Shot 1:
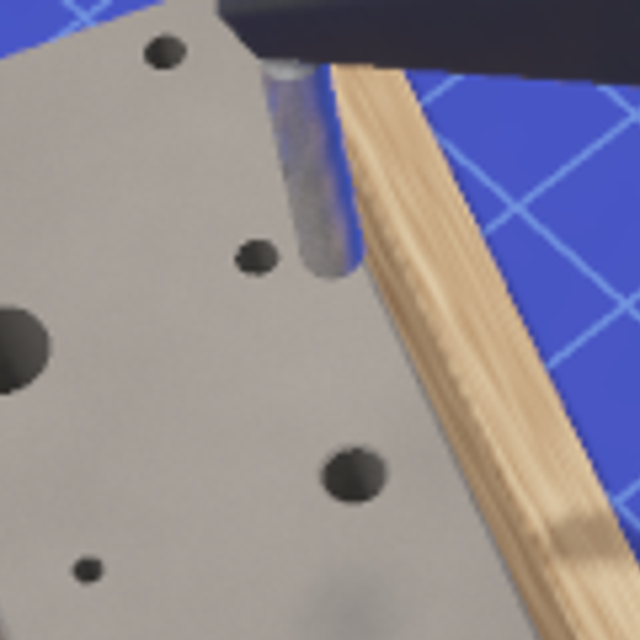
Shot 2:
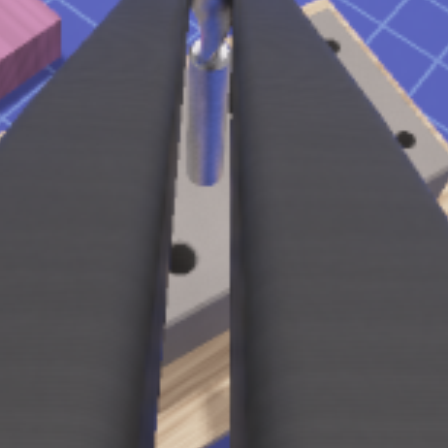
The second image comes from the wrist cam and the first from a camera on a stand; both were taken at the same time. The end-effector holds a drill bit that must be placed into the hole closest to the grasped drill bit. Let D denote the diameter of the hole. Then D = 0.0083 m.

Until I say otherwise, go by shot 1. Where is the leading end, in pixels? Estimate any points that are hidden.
[333, 254]
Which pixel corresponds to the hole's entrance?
[354, 473]
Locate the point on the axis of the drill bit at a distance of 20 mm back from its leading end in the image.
[313, 159]
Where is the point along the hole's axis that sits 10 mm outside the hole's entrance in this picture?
[347, 429]
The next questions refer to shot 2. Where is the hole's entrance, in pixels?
[179, 258]
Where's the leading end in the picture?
[204, 172]
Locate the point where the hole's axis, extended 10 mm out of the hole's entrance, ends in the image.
[183, 240]
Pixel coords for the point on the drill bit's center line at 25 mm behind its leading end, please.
[207, 105]
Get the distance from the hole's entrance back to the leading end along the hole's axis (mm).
44.3
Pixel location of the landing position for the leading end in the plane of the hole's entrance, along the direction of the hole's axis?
[186, 262]
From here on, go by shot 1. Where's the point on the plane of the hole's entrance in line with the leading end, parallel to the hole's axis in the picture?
[364, 463]
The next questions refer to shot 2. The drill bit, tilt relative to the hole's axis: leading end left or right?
right
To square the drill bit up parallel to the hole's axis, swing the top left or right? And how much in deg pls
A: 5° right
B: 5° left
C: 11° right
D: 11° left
A
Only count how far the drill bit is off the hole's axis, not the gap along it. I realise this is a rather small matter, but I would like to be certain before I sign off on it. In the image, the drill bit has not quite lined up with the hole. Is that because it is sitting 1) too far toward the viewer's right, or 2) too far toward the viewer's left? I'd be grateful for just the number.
1
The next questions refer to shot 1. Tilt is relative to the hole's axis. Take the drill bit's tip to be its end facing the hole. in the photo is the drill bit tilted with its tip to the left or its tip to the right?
right
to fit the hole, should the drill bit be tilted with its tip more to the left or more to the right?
left
